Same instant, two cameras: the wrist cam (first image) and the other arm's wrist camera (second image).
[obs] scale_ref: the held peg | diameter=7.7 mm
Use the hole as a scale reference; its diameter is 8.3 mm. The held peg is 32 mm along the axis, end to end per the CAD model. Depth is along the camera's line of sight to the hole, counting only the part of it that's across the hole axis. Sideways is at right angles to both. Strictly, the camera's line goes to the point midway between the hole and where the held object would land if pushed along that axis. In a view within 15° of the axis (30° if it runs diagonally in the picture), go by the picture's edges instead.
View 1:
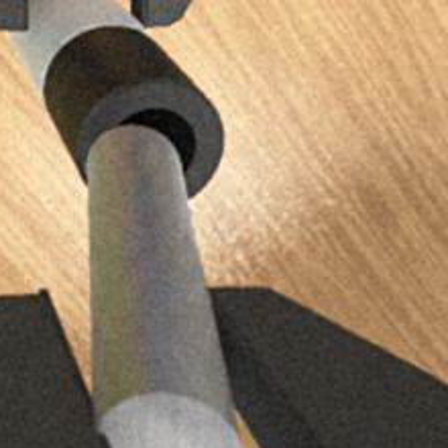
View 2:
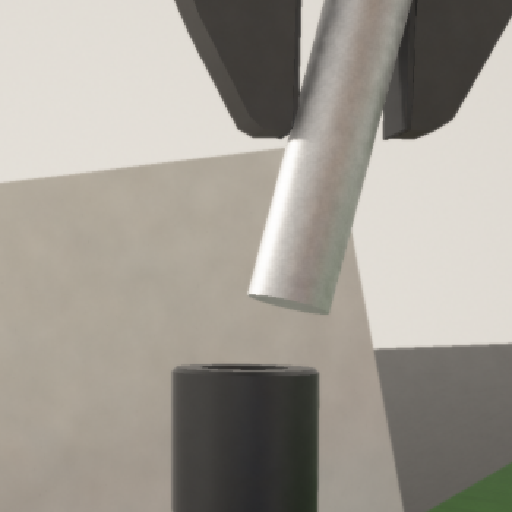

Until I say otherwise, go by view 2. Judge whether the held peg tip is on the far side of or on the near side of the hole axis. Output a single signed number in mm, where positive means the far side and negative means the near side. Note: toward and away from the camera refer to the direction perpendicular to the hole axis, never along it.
-0.4
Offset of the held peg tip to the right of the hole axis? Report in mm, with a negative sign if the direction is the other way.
+4.0
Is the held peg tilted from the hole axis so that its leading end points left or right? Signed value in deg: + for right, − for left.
-14
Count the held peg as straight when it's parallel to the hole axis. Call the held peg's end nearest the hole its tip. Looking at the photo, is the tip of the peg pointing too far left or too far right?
It's pointing too far left.
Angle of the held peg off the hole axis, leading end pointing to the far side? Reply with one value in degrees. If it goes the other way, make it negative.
-4
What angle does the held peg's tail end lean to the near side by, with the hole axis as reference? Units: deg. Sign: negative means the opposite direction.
-4
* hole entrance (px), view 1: (151, 149)
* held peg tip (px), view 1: (133, 167)
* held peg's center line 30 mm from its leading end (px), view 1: (163, 424)
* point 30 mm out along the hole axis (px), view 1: (313, 379)
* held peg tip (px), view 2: (287, 304)
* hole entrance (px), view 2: (243, 367)
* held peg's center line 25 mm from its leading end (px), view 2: (355, 46)
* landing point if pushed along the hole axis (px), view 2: (287, 368)
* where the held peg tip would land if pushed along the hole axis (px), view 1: (112, 134)
